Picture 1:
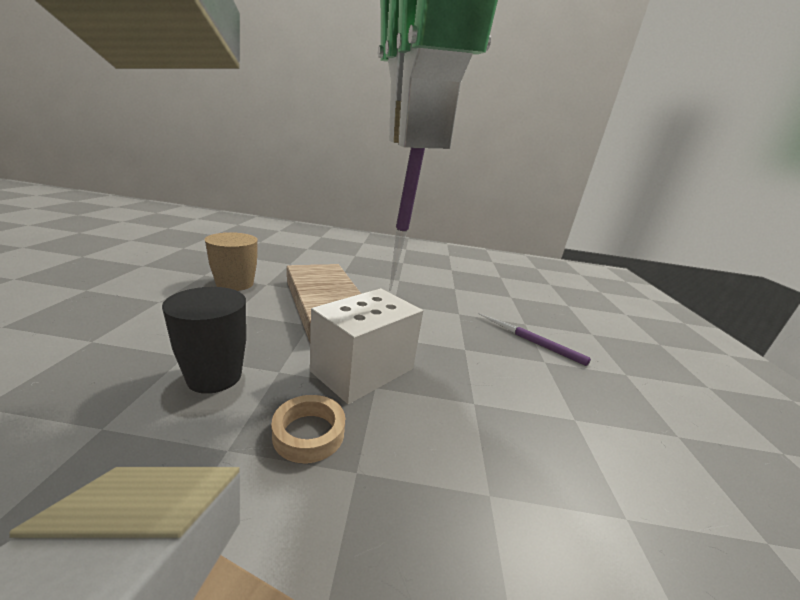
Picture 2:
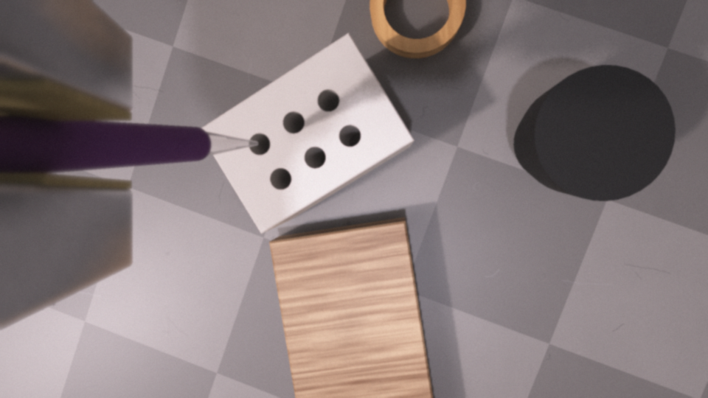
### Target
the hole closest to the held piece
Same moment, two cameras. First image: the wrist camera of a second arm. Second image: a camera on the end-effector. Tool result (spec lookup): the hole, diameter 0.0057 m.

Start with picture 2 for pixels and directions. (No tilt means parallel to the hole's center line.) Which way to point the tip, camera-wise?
Away from the camera.

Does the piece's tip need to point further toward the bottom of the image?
Yes

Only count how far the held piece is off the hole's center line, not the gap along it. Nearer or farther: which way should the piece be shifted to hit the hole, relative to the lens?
Farther

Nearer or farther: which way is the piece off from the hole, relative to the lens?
Nearer

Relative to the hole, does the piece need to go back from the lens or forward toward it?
Back from the lens, 2 mm.
